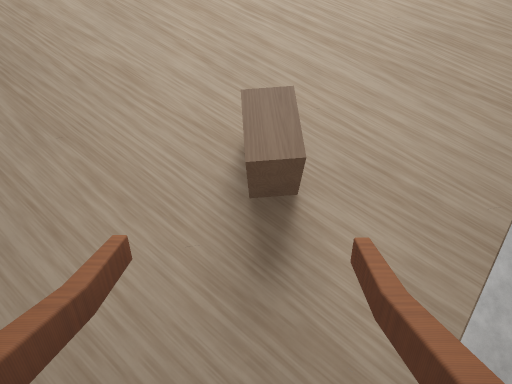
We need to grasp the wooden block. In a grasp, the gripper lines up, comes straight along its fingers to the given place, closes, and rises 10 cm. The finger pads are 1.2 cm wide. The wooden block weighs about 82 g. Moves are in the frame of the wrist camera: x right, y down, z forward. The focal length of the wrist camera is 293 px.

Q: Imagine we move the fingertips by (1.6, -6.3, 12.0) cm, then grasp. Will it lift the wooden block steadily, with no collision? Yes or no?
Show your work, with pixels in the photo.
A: Open fingertips: (212, 142) and (322, 142)
Their height above the table: 2.1 cm
Way in: clear.
The fingers overlap it by 5.3 cm from their tips.
Width at the pads: 4.0 cm
Once gripped, the pads press on it head-on.
Weight: about 82 g
Center of mass: (270, 144)
The pads can hold that.
Answer: Yes
